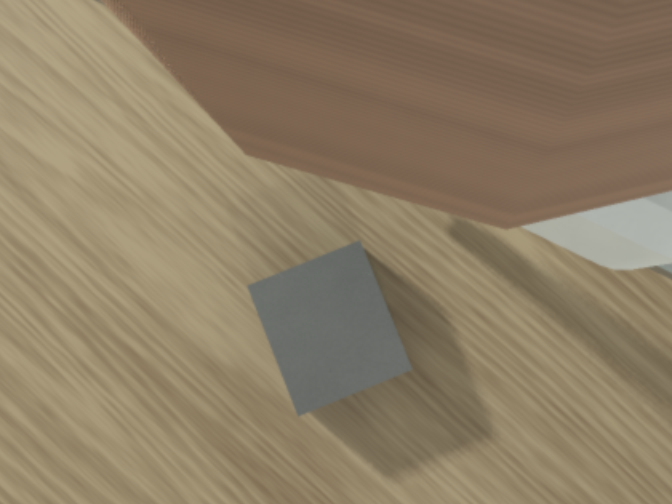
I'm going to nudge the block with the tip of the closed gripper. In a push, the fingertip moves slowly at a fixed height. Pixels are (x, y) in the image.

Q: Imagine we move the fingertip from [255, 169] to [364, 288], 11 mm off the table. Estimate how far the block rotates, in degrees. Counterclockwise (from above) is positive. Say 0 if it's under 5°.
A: -33
